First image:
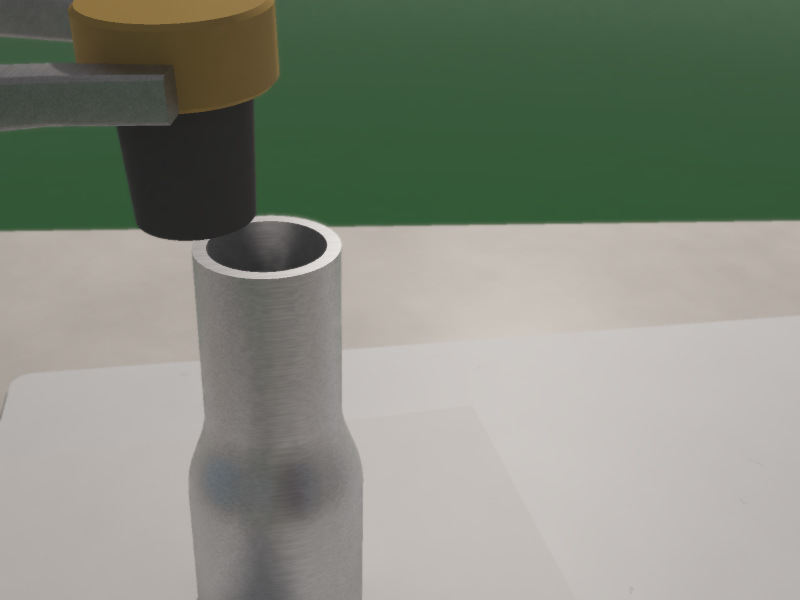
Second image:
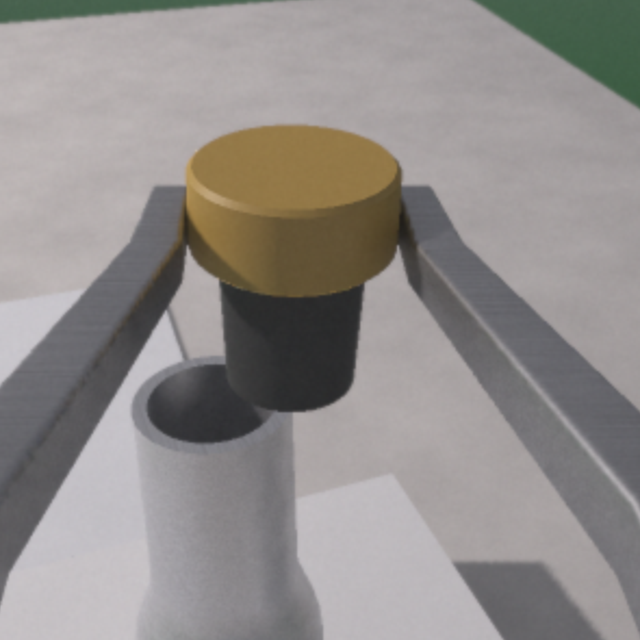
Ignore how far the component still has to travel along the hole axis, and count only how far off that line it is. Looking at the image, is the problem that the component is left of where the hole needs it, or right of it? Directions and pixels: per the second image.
It's right of it.
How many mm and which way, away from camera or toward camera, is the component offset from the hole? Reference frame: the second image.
11.8 mm toward the camera.
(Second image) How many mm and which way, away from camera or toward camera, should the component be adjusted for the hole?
11.8 mm away from the camera.
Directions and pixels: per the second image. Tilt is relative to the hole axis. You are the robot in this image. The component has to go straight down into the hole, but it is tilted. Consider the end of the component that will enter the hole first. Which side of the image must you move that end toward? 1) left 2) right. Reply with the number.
2
